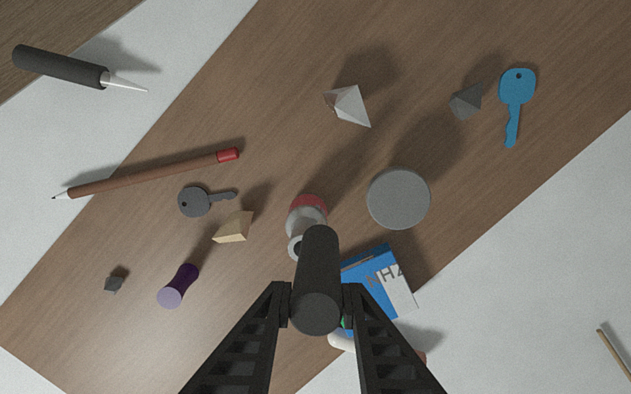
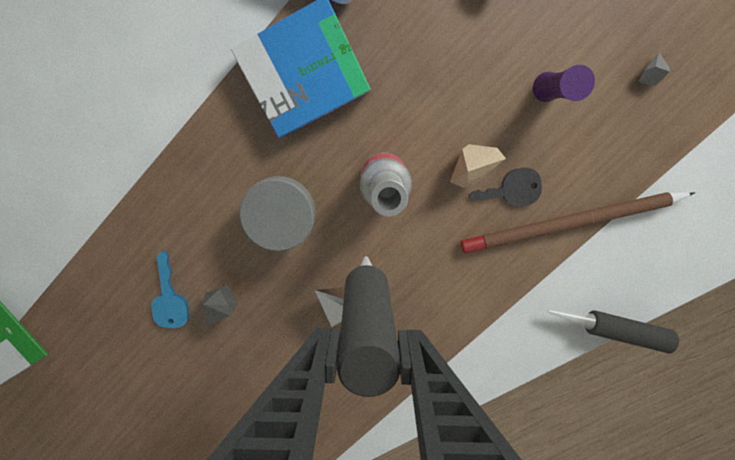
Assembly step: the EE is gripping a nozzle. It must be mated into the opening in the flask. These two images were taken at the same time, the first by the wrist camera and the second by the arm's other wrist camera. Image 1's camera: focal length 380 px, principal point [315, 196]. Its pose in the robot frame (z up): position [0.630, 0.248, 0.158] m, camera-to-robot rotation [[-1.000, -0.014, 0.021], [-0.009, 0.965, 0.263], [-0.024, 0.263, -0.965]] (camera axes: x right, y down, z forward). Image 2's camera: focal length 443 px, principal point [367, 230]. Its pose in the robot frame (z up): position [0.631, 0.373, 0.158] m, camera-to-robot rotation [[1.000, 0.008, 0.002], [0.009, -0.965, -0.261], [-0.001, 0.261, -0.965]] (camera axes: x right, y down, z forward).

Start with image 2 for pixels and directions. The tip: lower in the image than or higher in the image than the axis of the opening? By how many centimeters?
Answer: lower, 2.37 cm

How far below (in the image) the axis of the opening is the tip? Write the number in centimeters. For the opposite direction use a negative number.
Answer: 2.37

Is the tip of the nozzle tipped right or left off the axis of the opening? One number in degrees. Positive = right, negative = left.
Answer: -1

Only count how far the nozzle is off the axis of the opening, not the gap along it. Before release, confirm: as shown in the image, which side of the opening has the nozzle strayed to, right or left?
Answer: Left
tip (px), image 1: [321, 219]
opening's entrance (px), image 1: [302, 249]
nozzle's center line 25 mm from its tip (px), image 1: [320, 236]
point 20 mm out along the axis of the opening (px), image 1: [300, 264]
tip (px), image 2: [365, 258]
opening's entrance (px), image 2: [389, 198]
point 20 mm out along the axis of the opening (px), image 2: [391, 207]
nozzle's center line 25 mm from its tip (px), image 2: [366, 279]
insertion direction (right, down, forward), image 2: [0.00, -0.26, 0.97]
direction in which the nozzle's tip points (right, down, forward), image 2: [-0.01, -0.26, 0.97]
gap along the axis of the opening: 1.62 cm
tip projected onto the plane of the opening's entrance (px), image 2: [366, 247]
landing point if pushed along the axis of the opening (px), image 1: [321, 209]
